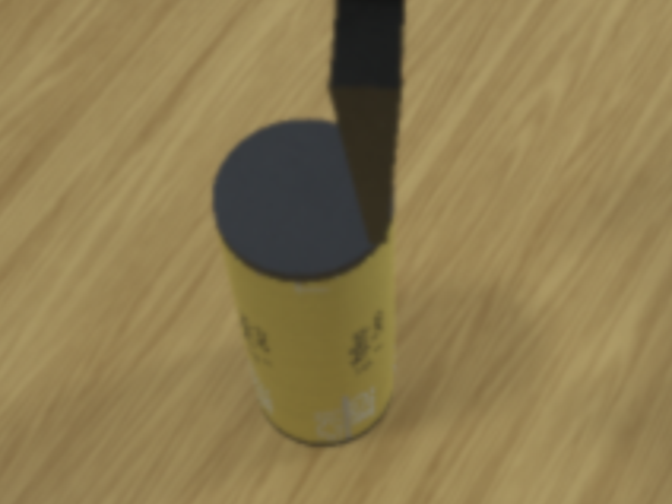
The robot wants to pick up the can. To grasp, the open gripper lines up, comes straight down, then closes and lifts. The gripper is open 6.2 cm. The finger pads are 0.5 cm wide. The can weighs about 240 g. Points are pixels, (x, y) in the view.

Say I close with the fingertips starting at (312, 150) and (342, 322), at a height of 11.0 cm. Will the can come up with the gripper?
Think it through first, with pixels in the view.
Way in: clear.
The fingers overlap it by 2.4 cm from their tips.
Width at the pads: 5.1 cm
Once gripped, the pads press on it about 5° from head-on.
Weight: about 240 g
Center of mass: (315, 302), 0.6 cm horizontally from the middle of where it's gripped
The pads can hold that.
Answer: Yes.
